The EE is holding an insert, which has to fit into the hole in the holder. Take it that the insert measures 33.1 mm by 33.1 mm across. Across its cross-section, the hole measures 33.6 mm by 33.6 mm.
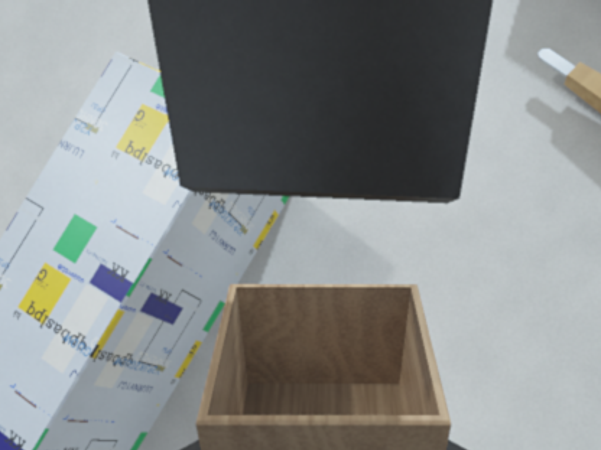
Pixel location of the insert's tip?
[330, 152]

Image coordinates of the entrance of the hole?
[323, 342]

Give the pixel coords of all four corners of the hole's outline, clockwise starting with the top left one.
[236, 287], [411, 287], [440, 415], [207, 415]

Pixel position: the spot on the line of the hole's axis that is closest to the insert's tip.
[323, 168]

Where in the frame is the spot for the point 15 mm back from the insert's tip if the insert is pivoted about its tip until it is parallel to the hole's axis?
[331, 32]

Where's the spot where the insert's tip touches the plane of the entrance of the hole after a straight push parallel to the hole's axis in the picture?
[329, 320]

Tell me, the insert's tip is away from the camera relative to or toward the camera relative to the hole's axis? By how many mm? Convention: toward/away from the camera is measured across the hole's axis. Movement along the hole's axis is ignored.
away, 6.1 mm

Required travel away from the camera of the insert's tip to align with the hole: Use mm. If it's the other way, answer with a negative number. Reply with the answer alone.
-6.1

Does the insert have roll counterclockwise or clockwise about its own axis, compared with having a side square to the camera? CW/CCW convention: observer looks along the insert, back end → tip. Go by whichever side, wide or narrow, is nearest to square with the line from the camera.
clockwise

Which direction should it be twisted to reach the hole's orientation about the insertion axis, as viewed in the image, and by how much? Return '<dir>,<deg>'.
counterclockwise,6.1

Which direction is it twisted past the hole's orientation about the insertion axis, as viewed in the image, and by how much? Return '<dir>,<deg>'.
clockwise,6.1
